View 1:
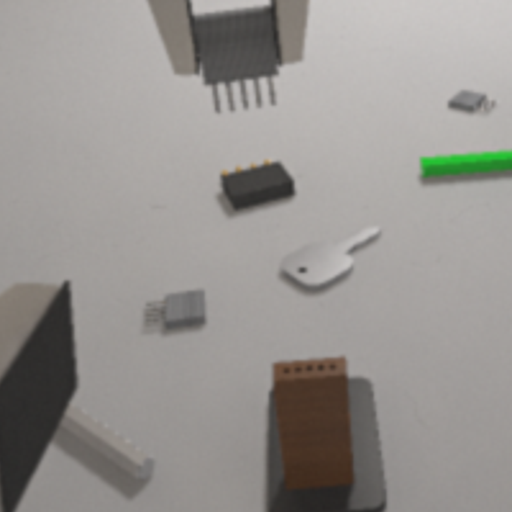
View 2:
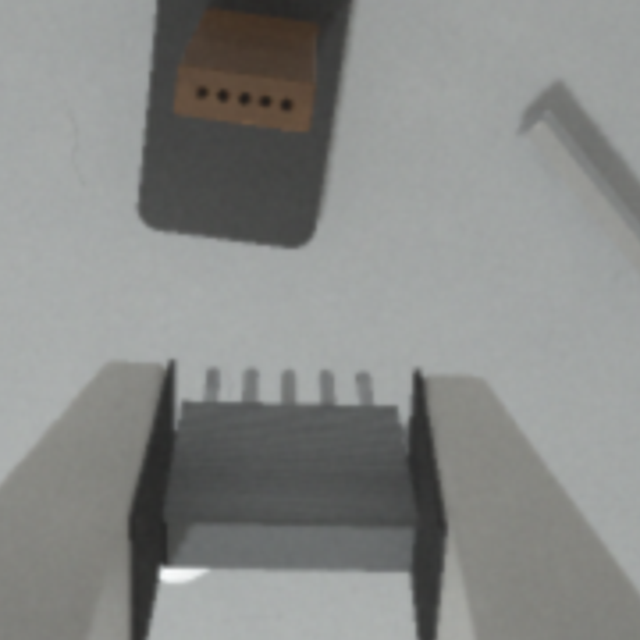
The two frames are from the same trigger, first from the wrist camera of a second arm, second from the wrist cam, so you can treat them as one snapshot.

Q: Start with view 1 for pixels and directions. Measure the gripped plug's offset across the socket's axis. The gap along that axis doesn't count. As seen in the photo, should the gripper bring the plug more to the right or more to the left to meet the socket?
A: It should bring it more to the right.
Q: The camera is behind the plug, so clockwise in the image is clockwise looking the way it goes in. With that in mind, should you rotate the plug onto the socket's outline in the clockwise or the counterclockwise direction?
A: Rotate it in the clockwise direction.
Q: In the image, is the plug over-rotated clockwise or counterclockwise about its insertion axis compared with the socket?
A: counterclockwise
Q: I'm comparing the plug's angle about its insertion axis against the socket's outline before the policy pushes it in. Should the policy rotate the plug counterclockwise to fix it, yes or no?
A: No.
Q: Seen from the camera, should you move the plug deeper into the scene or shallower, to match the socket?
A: Shallower
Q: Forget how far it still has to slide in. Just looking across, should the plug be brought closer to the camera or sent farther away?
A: closer
